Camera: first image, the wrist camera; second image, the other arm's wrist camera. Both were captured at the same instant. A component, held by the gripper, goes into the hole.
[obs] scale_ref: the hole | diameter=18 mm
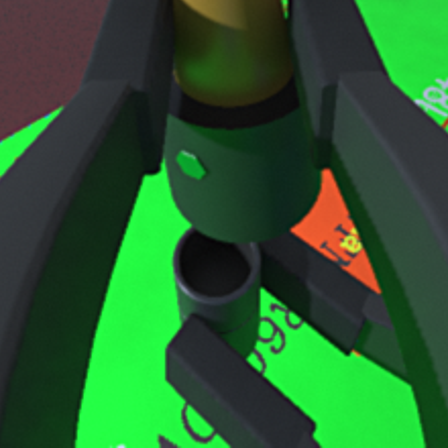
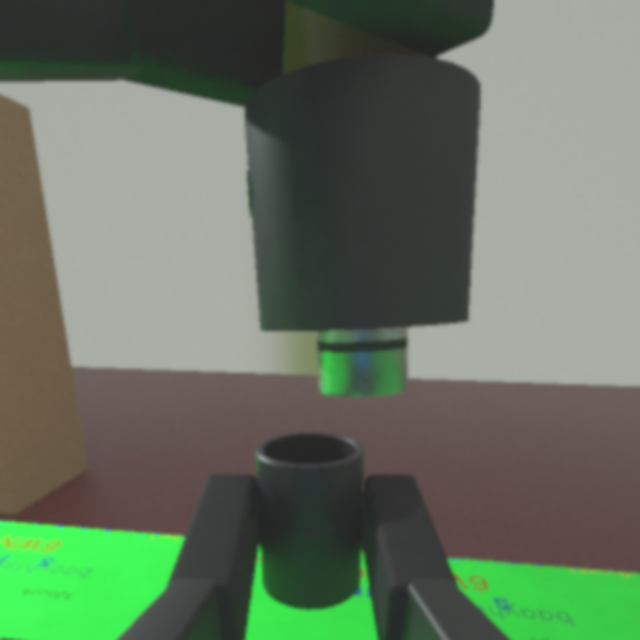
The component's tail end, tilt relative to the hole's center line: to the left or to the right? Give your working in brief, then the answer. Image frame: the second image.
Leading end at [362, 389]
30 mm back along its center line: [360, 201]
If it were straight, that would be at [368, 199]
The difference has a component of 7.3 px to the left
At about 6.35 px/mm, that's 7.3 / 6.35 = 1.1 mm
Its tail end leans asin(1.1 / 30) = 2° that way, so its leading end points to the right
Final answer: left

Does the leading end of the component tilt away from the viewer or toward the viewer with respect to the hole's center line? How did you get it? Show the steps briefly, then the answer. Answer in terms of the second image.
If it were straight, the component would be seen about 78° from end-on
It's seen about 81° from end-on
Its tail end leans 81 - 78 = 3° away from the viewer, so its leading end points toward the viewer
Final answer: toward

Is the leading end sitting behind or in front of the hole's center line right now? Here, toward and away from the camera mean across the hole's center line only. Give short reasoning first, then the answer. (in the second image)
The second image: leading end at [362, 389], hole at [310, 447]
The first image: leading end at [248, 201], hole at [216, 256]
Let g be the gap along the axis, d the offset away from the second image's camera, and s the offset to the right in the second image
s ≈ 9.7 mm
In the second image it looks 10.3 mm out along the axis: 0.95 g + 0.32 d - 0.02 s = 10.3
In the first image it looks 8.5 mm across the axis (right is positive): -0.72 d + 0.7 s = 8.5
Solving: g = 11.8 mm, d = -2.4 mm
Final answer: in front
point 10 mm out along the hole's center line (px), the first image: [214, 230]
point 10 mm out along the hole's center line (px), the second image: [309, 396]
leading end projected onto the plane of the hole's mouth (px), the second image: [360, 452]
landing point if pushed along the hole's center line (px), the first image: [248, 233]

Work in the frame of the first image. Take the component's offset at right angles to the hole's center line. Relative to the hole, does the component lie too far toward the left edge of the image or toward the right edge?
It lies too far toward the right edge.

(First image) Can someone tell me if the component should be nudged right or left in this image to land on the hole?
It should be nudged left.
